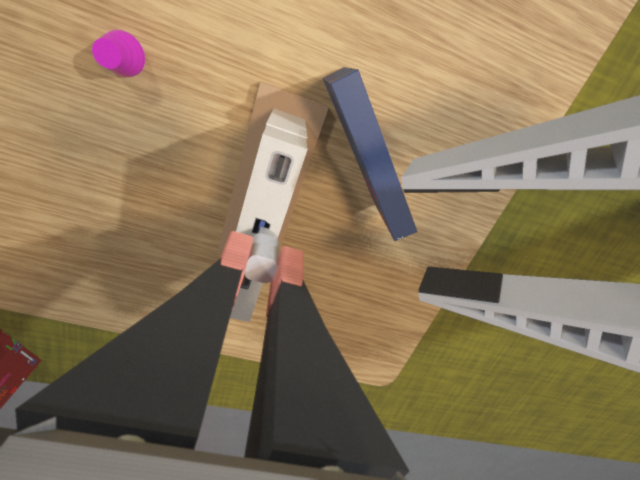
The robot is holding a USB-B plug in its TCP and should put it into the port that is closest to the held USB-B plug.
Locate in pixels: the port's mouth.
(261, 227)

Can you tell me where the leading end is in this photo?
(265, 235)

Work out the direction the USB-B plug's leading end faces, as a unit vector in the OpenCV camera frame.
[-0.10, -0.40, 0.91]

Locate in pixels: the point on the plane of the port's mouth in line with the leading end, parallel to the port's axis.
(265, 233)

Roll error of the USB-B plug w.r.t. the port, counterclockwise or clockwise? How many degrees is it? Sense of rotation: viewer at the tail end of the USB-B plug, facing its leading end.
clockwise, 1°

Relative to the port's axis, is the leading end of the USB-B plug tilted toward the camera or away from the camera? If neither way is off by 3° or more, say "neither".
away

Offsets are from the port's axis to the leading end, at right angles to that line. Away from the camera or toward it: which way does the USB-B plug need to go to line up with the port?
toward
